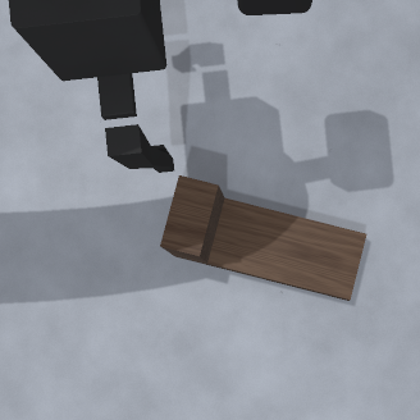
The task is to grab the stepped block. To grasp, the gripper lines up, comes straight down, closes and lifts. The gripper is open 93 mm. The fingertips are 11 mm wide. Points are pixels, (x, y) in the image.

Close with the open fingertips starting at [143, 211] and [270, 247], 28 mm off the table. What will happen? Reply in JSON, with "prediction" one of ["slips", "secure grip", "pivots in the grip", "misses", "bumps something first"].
{"prediction": "secure grip"}
